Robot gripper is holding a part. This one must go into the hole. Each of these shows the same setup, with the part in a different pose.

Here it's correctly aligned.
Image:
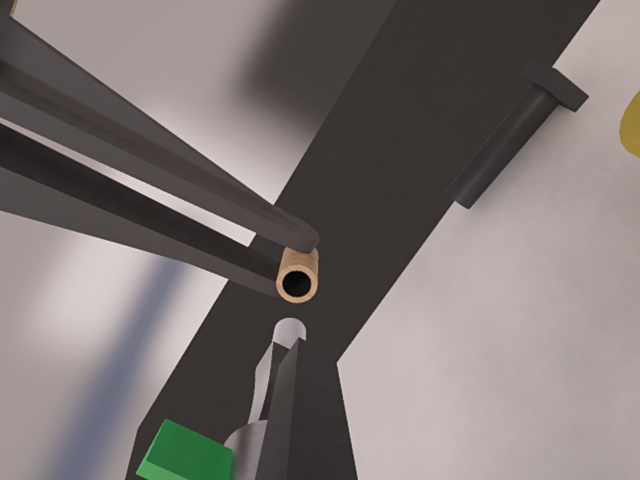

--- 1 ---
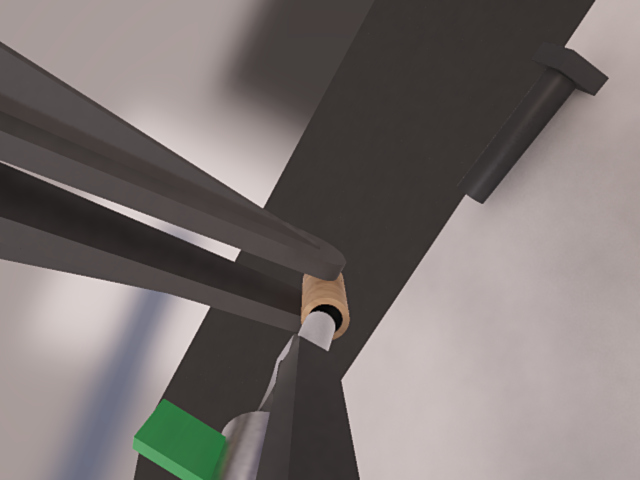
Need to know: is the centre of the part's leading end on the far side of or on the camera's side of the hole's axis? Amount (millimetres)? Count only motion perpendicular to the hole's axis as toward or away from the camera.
2 mm to the camera's side
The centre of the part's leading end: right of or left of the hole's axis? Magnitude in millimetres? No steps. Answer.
1 mm left
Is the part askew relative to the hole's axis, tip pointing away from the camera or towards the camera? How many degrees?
1 degree away
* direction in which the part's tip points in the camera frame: [0.19, -0.31, 0.93]

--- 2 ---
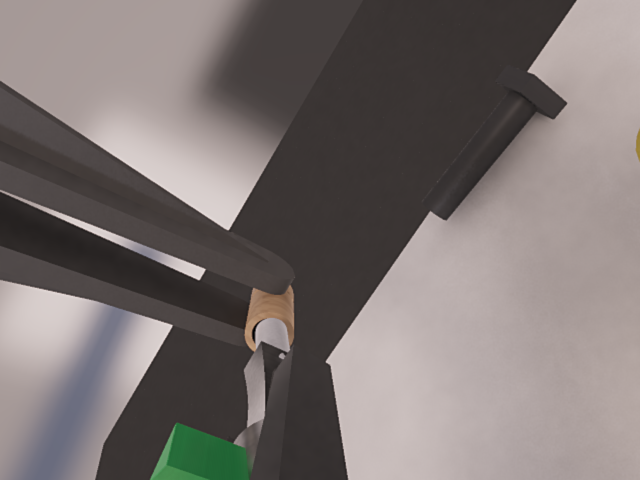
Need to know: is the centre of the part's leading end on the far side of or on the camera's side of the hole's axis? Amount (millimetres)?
2 mm to the camera's side
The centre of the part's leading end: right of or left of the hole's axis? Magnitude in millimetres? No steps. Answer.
0 mm
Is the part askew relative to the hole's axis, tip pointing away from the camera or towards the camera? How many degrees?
1 degree away
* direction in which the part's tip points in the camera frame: [-0.13, -0.29, 0.95]
